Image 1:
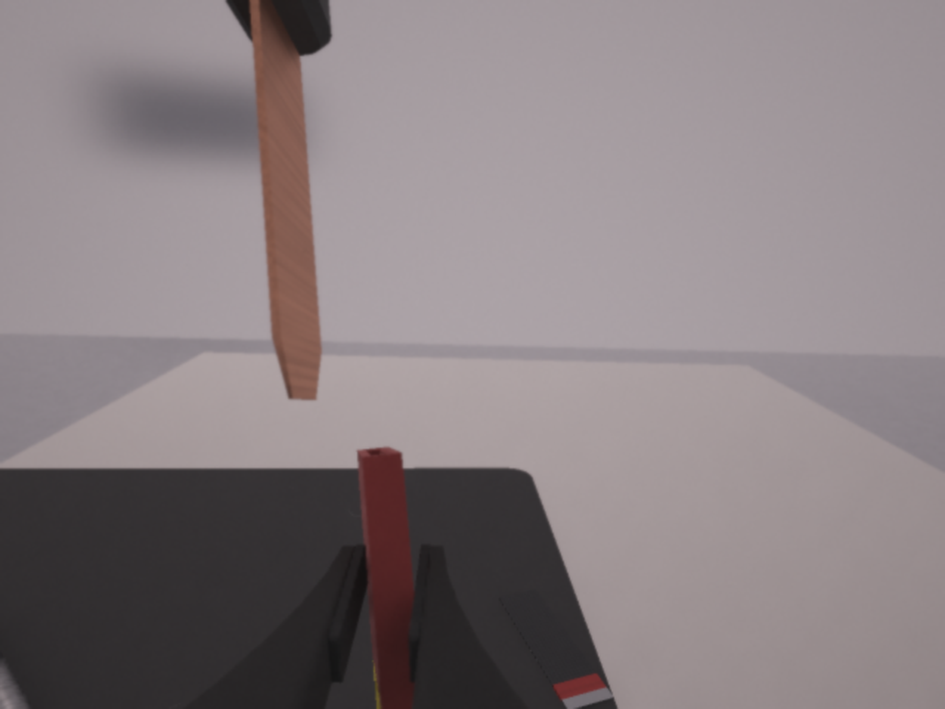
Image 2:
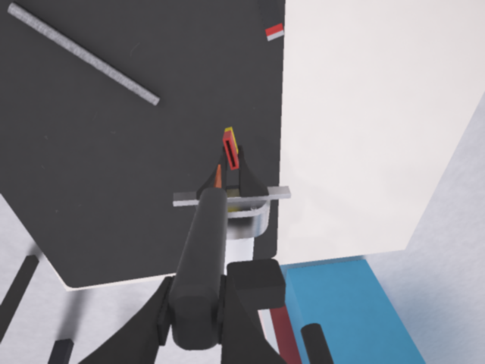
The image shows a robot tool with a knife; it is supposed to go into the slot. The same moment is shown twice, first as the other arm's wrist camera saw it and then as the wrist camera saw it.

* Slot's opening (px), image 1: (376, 451)
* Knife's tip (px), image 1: (303, 399)
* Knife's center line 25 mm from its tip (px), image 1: (291, 231)
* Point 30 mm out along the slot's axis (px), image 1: (362, 273)
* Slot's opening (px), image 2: (230, 154)
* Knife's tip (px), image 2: (220, 174)
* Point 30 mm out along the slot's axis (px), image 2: (229, 164)
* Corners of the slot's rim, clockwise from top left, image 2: (225, 141), (228, 140), (235, 166), (232, 167)
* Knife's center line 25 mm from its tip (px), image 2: (218, 185)
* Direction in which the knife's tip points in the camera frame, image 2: [-0.02, -0.31, 0.95]
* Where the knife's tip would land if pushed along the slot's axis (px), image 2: (221, 171)
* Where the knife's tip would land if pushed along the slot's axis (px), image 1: (307, 462)
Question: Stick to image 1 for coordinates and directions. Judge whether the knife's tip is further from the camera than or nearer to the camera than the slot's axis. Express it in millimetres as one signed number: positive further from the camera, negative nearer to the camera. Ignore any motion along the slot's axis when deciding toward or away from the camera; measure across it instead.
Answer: -10.9
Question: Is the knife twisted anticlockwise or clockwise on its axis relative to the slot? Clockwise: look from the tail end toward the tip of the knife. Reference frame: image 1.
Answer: Clockwise
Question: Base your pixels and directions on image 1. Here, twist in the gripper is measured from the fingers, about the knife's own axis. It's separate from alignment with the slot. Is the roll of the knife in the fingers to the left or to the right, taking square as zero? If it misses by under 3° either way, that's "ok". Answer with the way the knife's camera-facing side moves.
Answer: ok
